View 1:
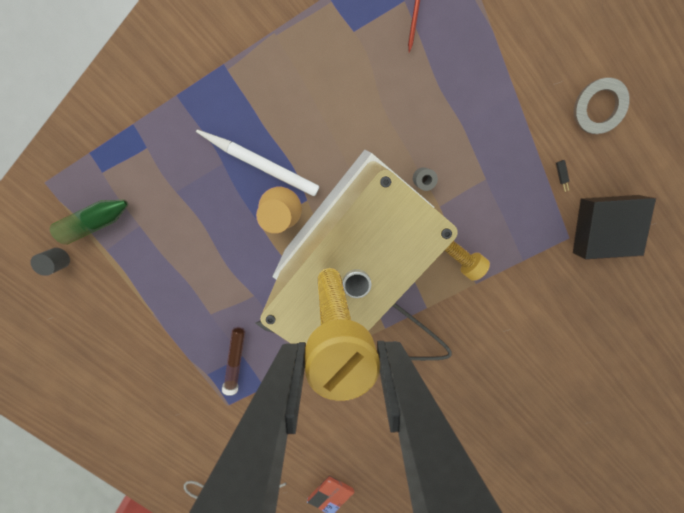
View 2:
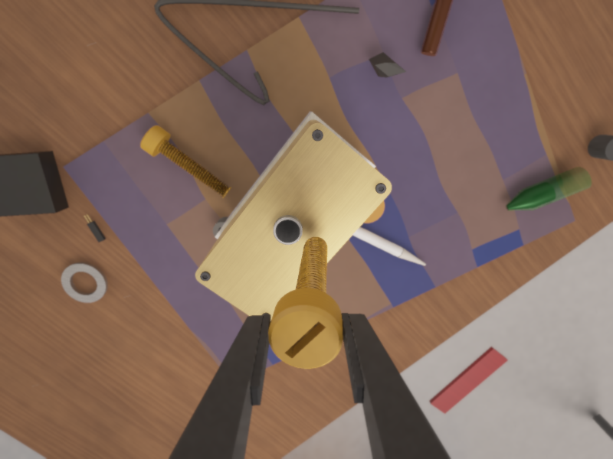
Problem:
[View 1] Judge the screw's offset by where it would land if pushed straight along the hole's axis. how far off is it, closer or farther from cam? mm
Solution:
closer, 6.8 mm
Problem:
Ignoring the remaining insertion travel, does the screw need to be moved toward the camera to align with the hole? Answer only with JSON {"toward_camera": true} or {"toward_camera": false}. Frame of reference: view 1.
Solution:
{"toward_camera": false}
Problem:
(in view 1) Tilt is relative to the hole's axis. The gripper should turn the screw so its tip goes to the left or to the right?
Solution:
So the tip goes to the right.
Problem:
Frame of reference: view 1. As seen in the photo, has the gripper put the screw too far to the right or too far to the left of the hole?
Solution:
It has put it too far to the left.
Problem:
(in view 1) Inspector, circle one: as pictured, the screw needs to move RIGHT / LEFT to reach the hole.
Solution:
Right
